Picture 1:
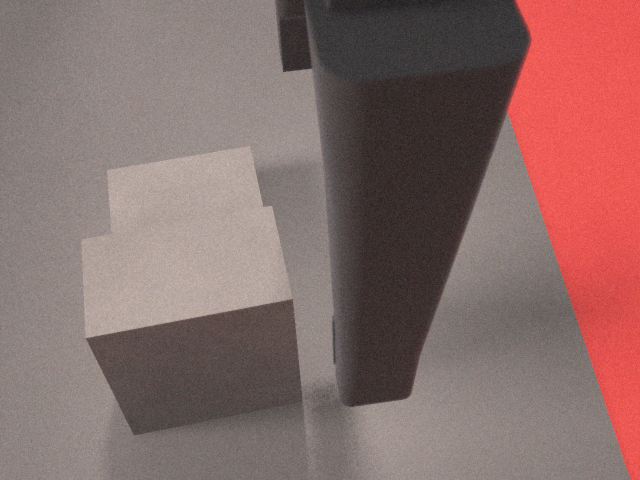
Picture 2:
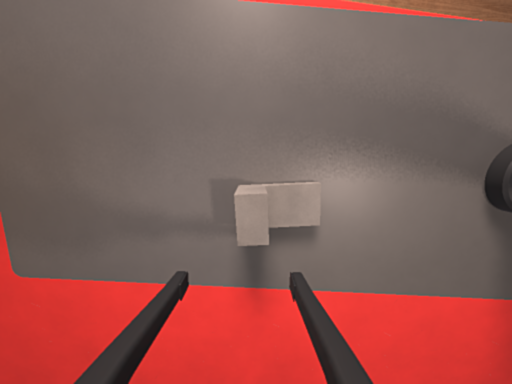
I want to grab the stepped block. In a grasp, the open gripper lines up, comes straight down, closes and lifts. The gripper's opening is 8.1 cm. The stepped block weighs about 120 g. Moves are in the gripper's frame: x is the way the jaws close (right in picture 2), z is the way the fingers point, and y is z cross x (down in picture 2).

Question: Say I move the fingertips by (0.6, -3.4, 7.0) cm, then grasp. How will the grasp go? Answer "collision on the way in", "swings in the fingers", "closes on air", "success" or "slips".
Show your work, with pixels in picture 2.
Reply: Open fingertips: (213, 212) and (284, 213)
Their height above the table: 2.0 cm
Way in: clear.
The fingers overlap it by 3.7 cm from their tips.
Width at the pads: 3.0 cm
Once gripped, the pads press on it head-on.
Weight: about 120 g
Center of mass: (266, 209), 1.6 cm horizontally from the middle of where it's gripped
The pads can hold that.
Answer: success

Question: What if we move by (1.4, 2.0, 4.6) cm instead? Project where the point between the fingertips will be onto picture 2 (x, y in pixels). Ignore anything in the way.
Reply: (255, 268)

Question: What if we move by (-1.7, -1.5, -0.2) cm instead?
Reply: (217, 263)
